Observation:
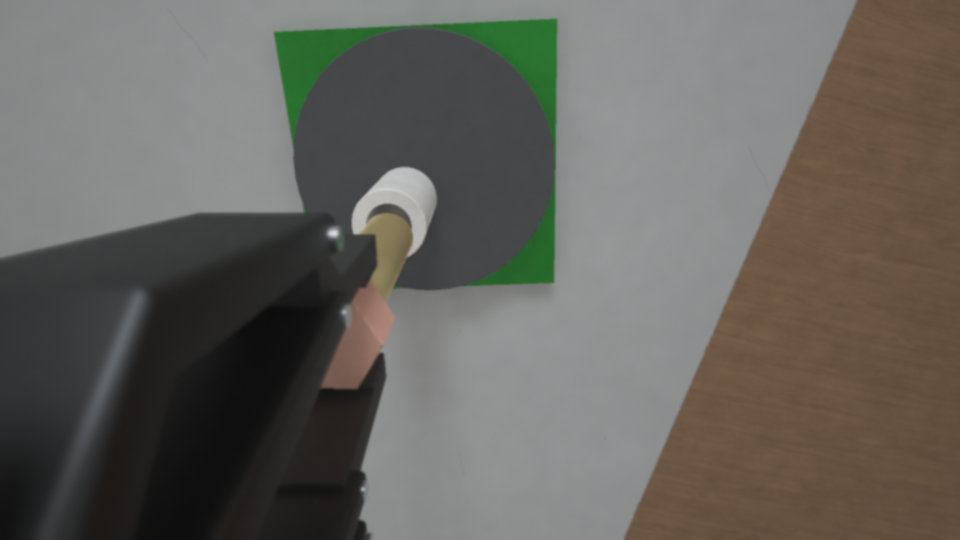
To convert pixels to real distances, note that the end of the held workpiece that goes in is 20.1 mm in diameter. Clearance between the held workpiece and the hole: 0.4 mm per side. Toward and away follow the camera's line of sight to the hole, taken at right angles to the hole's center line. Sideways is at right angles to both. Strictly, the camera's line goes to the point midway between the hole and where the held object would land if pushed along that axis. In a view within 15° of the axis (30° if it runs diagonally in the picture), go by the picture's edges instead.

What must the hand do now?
Move the held workpiece 2.3 mm left and 4.7 mm farther from the camera. Then slide it straight in.

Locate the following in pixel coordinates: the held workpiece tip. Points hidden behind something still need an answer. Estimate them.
(389, 235)

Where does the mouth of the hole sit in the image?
(388, 225)

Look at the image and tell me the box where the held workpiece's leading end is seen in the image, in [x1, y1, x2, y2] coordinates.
[369, 216, 408, 254]

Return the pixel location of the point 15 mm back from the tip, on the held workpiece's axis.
(382, 247)

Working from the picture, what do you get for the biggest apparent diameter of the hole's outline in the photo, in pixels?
47

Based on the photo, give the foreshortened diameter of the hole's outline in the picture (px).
43

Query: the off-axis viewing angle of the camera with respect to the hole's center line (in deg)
19

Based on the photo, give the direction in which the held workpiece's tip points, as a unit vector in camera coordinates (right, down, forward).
[0.02, -0.36, 0.93]

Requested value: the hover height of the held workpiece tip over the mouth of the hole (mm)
23.9

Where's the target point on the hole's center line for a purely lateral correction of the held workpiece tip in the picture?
(379, 242)

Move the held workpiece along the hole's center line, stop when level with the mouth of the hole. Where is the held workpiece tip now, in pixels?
(398, 220)

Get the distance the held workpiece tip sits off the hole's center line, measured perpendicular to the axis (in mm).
5.3
